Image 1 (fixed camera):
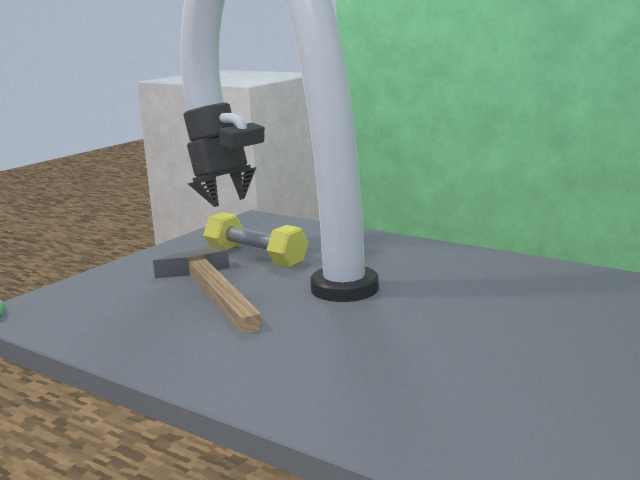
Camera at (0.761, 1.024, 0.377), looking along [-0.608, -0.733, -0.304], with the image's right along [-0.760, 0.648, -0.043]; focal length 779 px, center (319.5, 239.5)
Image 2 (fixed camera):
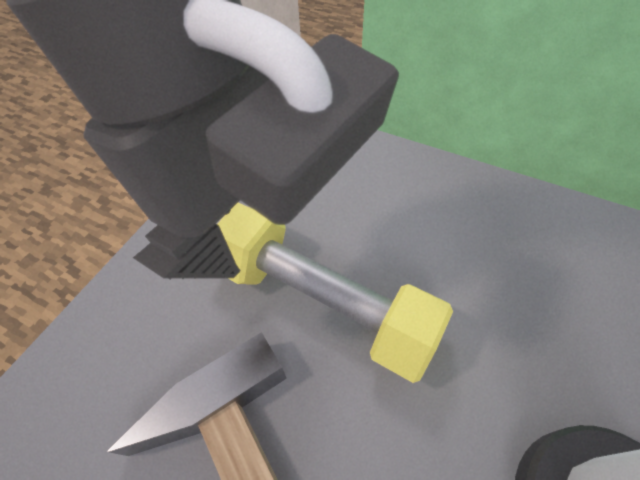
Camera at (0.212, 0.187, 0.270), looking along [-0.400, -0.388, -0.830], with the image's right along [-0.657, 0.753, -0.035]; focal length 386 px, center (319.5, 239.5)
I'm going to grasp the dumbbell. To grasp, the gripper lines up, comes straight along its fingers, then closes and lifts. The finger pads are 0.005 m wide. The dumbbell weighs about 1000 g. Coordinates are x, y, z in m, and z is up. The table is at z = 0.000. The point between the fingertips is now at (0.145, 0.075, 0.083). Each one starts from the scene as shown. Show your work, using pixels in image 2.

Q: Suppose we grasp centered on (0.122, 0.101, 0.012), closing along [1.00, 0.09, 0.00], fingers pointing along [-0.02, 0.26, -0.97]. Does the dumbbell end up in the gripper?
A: Open fingertips: (307, 318) and (341, 274)
Their height above the table: 0.012 m
Way in: clear.
The fingers overlap it by 0.028 m from their tips.
Width at the pads: 0.024 m
Once gripped, the pads press on it about 5° from head-on.
Weight: about 1000 g
Center of mass: (323, 284)
The pads can hold that.
Answer: Yes.

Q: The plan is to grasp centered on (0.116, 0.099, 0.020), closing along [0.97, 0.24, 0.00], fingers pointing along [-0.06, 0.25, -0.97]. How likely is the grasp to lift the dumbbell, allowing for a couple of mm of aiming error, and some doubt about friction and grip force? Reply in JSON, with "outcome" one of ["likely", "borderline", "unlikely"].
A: Open fingertips: (315, 307) and (341, 260)
Their height above the table: 0.020 m
Way in: clear.
The fingers overlap it by 0.019 m from their tips.
Width at the pads: 0.024 m
Once gripped, the pads press on it head-on.
Weight: about 1000 g
Center of mass: (323, 284)
The pads can hold that.
Answer: {"outcome": "likely"}
